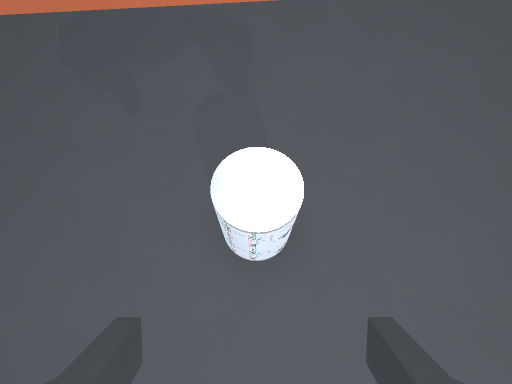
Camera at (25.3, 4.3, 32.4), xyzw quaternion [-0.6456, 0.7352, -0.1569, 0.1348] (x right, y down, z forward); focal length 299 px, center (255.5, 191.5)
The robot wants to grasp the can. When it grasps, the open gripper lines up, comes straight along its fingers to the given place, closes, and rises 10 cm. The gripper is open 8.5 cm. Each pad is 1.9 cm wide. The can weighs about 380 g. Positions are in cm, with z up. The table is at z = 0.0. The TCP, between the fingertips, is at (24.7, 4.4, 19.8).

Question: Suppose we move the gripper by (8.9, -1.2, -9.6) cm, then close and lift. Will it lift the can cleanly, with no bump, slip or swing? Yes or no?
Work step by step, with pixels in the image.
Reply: Open fingertips: (201, 208) and (309, 208)
Their height above the table: 10.2 cm
Way in: clear.
The fingers overlap it by 1.5 cm from their tips.
Width at the pads: 7.1 cm
Once gripped, the pads press on it about 15° from head-on.
Weight: about 380 g
Center of mass: (256, 211)
The pads can hold that.
Answer: Yes
